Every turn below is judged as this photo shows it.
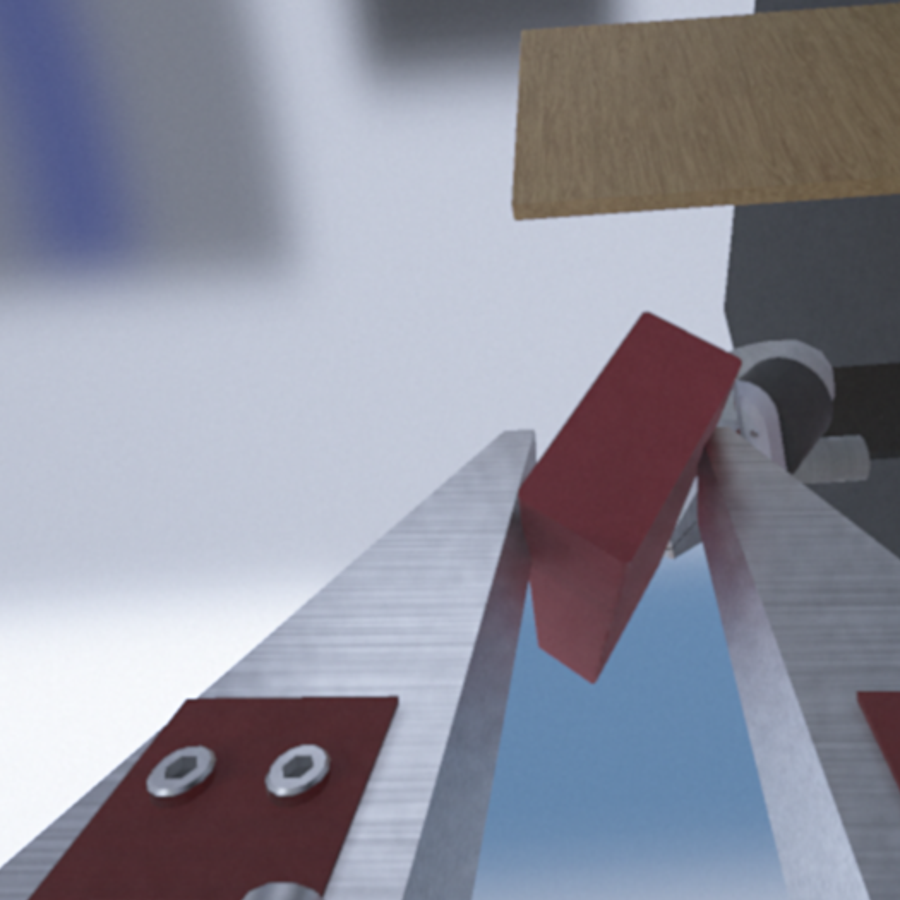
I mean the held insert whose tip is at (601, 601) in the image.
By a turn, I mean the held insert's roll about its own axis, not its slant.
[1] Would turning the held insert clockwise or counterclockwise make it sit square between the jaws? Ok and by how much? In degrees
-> counterclockwise, 32°
